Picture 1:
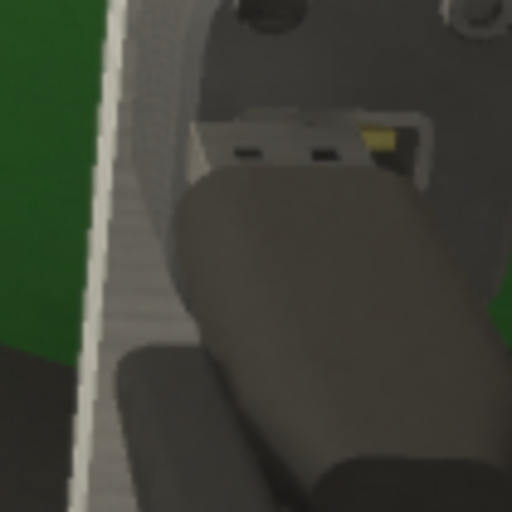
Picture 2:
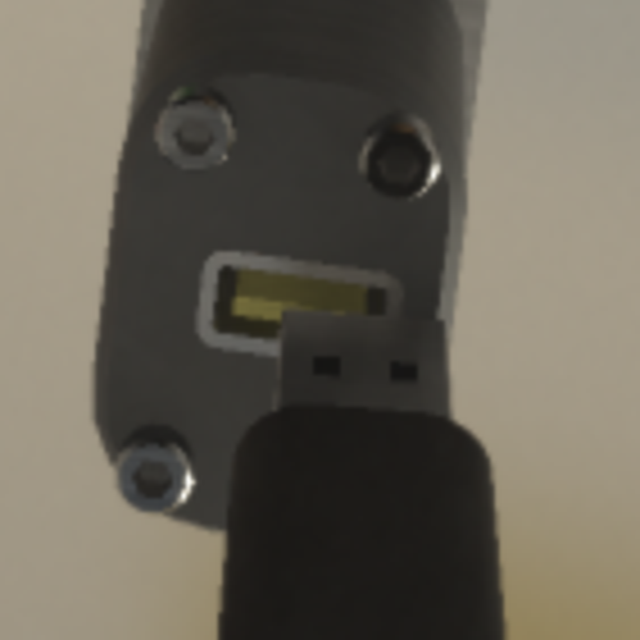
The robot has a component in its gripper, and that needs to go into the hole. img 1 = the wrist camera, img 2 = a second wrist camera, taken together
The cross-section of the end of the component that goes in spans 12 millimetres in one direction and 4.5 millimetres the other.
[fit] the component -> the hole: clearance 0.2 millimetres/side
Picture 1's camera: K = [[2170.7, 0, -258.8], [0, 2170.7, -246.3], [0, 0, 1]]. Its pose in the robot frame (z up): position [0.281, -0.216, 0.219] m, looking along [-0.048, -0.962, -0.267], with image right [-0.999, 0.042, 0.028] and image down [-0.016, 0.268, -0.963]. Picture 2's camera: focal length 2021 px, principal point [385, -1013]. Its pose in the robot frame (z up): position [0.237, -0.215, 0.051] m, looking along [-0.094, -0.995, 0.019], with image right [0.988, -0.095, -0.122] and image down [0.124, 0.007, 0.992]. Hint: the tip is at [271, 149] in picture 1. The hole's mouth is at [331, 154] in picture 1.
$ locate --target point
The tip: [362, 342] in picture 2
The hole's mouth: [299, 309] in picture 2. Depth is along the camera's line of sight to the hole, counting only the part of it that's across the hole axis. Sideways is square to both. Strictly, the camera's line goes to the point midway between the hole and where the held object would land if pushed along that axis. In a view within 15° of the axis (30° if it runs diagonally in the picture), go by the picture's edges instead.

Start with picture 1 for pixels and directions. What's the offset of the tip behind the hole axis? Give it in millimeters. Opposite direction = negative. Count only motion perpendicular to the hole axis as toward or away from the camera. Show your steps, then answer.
Picture 1: tip at [271, 149], hole at [331, 154]
Picture 2: tip at [362, 342], hole at [299, 309]
Let g be the gap along the axis, d the offset away from picture 1's camera, and s the offset to the right in picture 1
s ≈ -3.7 mm
In picture 1 it looks -2.1 mm out along the axis: 0.48 g + 0.88 d + 0.02 s = -2.1
In picture 2 it looks 1.5 mm out along the axis: 0.56 g - 0.73 d + 0.4 s = 1.5
Solving: g = 1.4 mm, d = -3.0 mm
=> -3.0
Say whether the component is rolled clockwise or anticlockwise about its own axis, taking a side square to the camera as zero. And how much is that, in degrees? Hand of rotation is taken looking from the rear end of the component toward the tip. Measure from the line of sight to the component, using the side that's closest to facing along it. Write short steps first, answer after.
Across its tip, its midline runs from [188, 147] to [354, 151]
Square to the camera, that would run from [193, 177] to [350, 121]
So it's rolled about 23° clockwise
=> 23 deg clockwise
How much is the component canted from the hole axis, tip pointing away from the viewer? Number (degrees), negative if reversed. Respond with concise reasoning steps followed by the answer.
If it were straight, the component would be seen about 28° from end-on
It's seen about 26° from end-on
Its rear end leans 28 - 26 = 2° toward the viewer, so its tip points away from the viewer
=> 2
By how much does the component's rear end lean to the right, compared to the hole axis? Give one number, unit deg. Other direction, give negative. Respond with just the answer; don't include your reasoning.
-2
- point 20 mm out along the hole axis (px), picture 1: [404, 291]
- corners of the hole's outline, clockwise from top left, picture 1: [249, 120], [420, 126], [412, 188], [243, 182]
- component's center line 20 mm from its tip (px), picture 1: [323, 281]
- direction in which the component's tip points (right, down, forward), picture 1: [0.07, -0.25, 0.97]
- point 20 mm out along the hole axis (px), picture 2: [277, 522]
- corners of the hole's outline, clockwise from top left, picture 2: [219, 263], [389, 288], [380, 355], [210, 331]
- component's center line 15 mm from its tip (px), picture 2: [362, 507]
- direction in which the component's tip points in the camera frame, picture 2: [-0.01, -0.04, 1.00]
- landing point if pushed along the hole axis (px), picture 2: [363, 330]
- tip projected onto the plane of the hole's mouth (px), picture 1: [267, 141]
